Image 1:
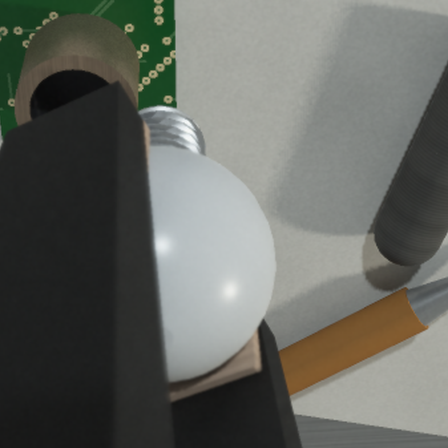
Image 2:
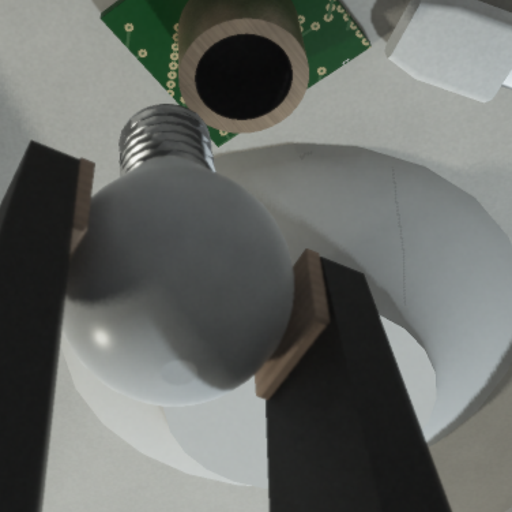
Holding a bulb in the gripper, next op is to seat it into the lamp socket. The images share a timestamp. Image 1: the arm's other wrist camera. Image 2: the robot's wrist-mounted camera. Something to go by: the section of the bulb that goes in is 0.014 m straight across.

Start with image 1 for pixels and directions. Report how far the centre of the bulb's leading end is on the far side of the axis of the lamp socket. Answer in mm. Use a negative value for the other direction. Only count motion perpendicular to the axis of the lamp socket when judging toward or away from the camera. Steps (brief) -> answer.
Image 1: leading end at [160, 143], lamp socket at [75, 110]
Image 2: leading end at [165, 140], lamp socket at [243, 78]
Let g be the gap along the axis, d the offset away from image 1's camera, and s the offset to the right in image 1
s ≈ 13.6 mm
In image 1 it looks 3.1 mm out along the axis: 0.5 g + 0.86 d - 0.07 s = 3.1
In image 2 it looks 7.6 mm out along the axis: 0.5 g - 0.79 d + 0.35 s = 7.6
Solving: g = 6.8 mm, d = 0.7 mm
=> 0.7

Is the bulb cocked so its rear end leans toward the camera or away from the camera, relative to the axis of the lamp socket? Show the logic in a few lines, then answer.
Leading end at [160, 143]
30 mm back along its center line: [157, 256]
If it were straight, that would be at [159, 265]
The difference has a component of 8.4 px toward the camera
At about 6.06 px/mm, that's 8.4 / 6.06 = 1.4 mm
Its rear end leans asin(1.4 / 30) = 3° that way, so its leading end points away from the camera
=> toward
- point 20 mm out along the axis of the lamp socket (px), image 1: [66, 181]
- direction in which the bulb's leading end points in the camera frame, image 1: [0.03, -0.55, 0.83]
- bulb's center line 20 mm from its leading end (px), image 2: [170, 225]
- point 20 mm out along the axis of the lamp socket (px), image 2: [252, 152]
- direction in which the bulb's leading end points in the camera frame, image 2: [-0.03, -0.64, 0.77]
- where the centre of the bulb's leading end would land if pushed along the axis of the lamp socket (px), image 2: [165, 116]
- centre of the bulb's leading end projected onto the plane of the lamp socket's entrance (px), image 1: [160, 121]
